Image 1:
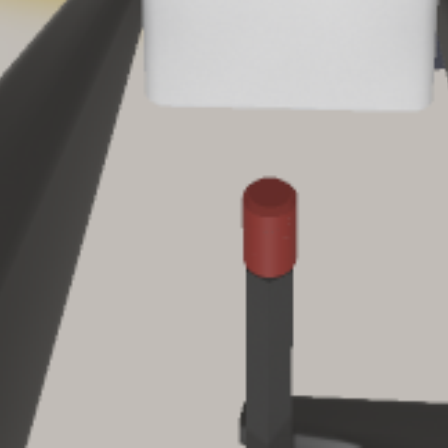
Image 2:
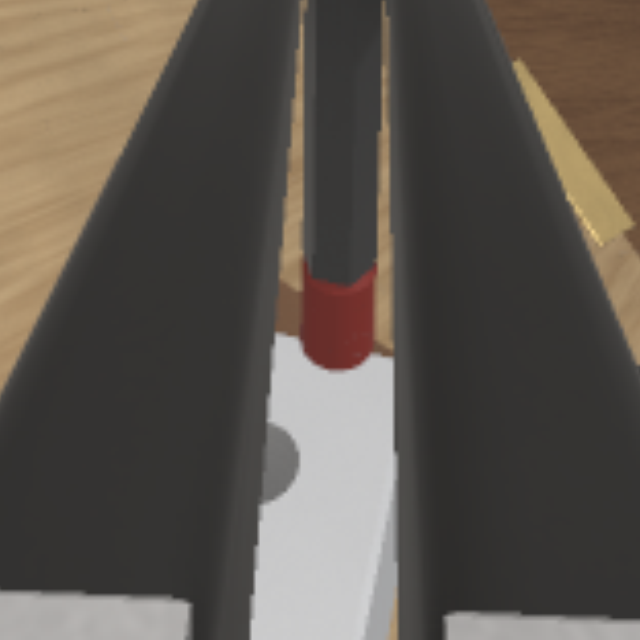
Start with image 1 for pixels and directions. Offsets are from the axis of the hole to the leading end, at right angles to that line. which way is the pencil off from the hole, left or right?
left

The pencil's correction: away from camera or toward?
Away from the camera.
